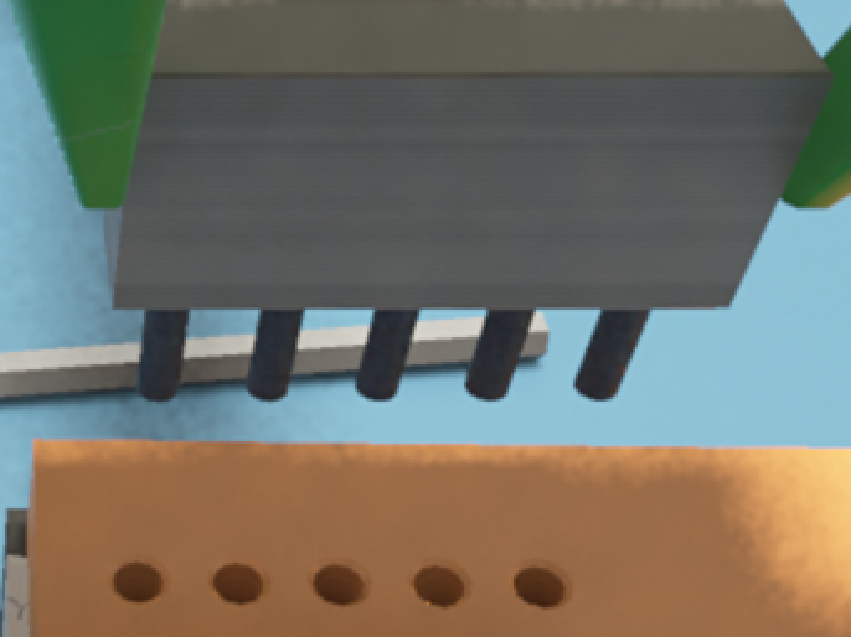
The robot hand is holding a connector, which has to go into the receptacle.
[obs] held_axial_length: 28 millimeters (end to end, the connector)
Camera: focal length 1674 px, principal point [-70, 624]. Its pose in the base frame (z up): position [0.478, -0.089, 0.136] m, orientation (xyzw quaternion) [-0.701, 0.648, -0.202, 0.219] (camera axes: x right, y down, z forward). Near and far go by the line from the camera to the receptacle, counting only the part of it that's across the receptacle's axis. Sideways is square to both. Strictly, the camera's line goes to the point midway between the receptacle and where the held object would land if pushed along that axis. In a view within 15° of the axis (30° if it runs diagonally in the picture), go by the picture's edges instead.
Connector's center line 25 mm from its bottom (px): [457, 81]
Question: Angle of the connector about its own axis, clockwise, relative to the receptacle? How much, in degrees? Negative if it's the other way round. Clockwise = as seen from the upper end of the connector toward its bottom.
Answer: -1
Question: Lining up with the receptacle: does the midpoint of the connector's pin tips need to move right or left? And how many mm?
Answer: Right, 2 mm
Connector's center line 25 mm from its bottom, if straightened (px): [465, 105]
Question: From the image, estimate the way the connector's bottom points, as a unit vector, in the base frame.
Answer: [-0.10, -0.01, -0.99]
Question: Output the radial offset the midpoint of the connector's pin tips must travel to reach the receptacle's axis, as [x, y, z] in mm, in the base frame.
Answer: [-5.0, -0.4, 0.0]
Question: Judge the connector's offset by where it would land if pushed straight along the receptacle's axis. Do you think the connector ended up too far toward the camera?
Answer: No
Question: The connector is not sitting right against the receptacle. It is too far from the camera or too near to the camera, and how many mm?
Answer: Too far from the camera, by 5 mm.
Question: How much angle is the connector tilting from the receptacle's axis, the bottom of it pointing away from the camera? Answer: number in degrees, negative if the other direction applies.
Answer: -5
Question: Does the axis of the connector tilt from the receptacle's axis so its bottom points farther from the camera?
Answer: No
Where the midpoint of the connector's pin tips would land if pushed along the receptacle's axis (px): [330, 531]
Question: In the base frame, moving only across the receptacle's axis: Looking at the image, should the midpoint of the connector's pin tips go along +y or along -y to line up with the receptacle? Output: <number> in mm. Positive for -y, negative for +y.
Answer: 0
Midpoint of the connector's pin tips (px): [376, 387]
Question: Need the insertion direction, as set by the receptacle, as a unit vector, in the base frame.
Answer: [0.00, 0.00, -1.00]
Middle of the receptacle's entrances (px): [339, 581]
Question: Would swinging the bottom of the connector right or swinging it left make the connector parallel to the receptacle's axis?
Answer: Left
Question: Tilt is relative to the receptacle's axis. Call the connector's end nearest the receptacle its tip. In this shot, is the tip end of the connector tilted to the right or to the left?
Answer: It's tilted to the right.
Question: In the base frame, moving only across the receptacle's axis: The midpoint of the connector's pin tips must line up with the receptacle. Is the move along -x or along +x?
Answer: -x
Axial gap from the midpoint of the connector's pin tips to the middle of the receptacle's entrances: 17 mm
